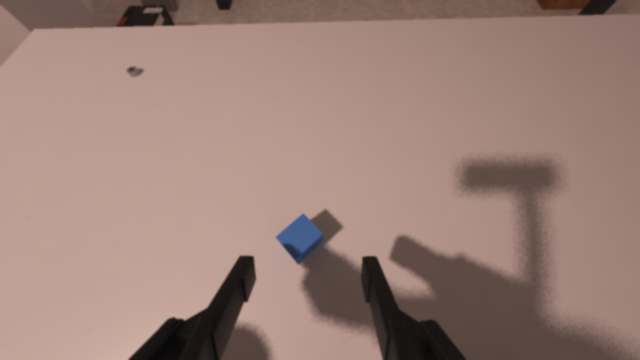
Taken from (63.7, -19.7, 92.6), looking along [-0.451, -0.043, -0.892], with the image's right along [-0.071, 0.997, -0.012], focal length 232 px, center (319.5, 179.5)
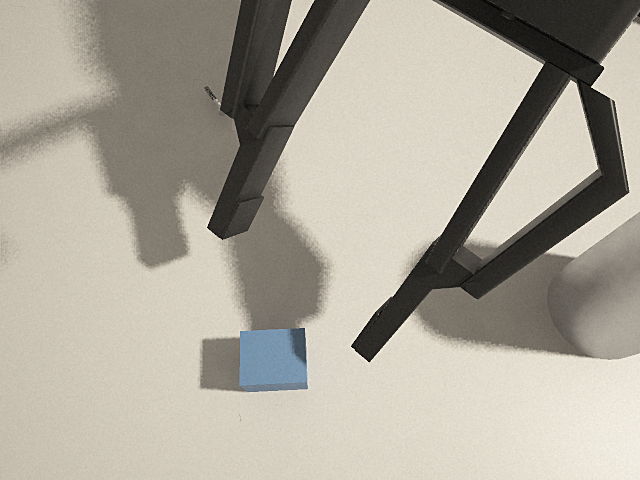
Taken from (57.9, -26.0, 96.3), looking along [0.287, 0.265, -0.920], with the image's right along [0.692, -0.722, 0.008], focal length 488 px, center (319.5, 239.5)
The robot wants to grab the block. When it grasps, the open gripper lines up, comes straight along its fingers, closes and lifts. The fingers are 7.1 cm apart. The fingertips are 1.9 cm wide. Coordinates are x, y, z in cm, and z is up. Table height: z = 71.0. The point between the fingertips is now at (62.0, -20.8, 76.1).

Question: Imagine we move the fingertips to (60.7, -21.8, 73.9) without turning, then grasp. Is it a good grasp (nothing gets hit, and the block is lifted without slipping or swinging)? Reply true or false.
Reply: false

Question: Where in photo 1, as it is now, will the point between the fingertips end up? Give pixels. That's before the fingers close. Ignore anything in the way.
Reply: (299, 253)

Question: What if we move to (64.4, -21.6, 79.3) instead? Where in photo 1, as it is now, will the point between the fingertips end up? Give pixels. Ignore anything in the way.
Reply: (284, 311)

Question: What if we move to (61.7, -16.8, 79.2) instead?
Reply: (379, 262)

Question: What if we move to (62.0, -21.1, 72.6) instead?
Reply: (307, 272)

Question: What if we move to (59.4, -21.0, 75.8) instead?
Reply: (309, 230)

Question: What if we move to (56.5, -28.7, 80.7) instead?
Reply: (184, 154)

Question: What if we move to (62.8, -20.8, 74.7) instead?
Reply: (308, 282)

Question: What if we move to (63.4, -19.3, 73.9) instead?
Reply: (329, 294)

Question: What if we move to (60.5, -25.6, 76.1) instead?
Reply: (243, 240)
